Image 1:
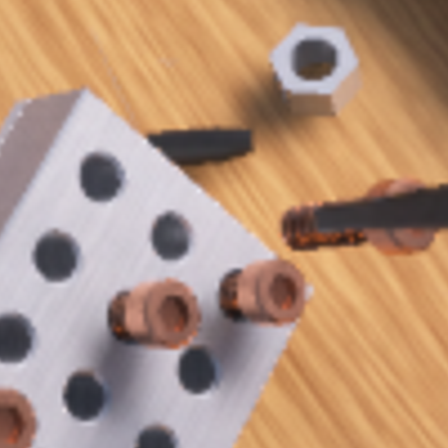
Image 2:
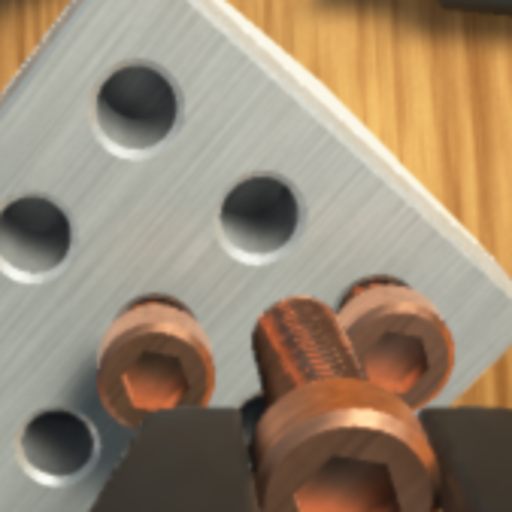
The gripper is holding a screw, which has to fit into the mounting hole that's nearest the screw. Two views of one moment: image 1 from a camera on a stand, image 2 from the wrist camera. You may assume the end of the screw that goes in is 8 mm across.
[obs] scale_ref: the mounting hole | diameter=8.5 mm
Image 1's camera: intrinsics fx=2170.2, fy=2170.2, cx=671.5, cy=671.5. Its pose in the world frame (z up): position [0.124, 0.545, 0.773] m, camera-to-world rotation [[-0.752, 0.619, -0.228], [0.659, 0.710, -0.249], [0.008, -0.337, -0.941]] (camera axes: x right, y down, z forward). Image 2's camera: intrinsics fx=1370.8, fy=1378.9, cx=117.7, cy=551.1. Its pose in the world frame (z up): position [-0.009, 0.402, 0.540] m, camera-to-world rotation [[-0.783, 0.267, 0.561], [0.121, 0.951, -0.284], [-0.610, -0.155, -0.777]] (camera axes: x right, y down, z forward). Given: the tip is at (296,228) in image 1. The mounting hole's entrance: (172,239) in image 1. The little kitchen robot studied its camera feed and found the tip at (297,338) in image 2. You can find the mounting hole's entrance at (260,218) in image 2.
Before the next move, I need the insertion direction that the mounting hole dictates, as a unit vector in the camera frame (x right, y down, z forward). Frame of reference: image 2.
[0.01, -0.47, 0.88]

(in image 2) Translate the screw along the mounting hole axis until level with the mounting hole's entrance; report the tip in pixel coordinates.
(262,224)

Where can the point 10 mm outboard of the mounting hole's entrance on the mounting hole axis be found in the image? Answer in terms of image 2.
(267,243)

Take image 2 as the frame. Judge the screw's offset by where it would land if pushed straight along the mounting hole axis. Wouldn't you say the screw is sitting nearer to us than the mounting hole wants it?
No

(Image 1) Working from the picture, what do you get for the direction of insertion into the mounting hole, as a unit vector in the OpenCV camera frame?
[-0.74, -0.07, 0.67]

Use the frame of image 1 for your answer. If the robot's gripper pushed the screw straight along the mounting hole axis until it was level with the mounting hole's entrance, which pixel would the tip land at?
(174,242)

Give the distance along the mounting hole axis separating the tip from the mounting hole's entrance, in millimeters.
36.4 mm

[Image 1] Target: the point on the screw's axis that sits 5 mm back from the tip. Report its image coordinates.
(314,226)

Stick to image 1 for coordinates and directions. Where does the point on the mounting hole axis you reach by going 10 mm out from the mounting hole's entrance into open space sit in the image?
(204,235)

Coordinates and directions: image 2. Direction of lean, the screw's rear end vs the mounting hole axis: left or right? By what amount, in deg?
0 degrees
